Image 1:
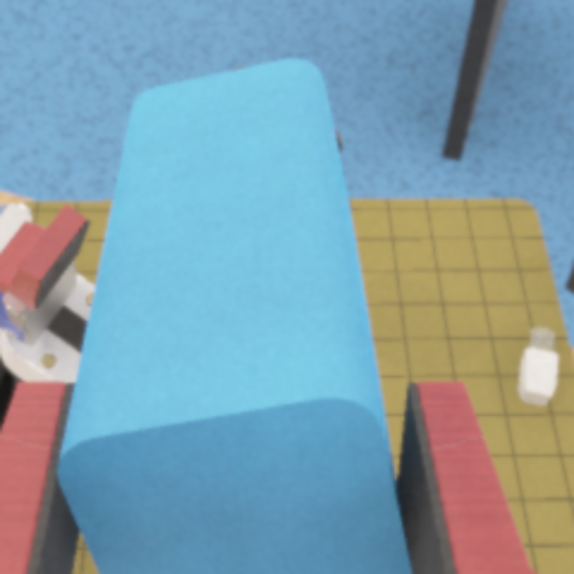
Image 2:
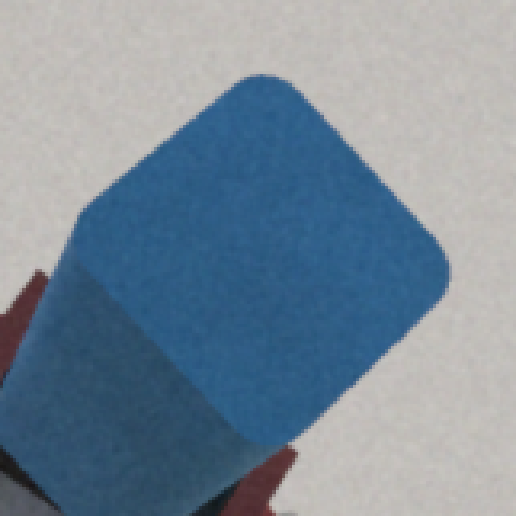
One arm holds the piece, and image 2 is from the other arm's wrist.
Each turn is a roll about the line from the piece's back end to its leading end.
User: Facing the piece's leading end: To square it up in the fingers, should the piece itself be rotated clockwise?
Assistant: No
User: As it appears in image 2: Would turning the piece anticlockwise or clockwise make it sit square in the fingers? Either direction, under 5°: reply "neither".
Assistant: Anticlockwise
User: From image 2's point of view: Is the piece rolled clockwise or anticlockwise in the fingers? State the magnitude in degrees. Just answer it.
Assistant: 12.9° clockwise
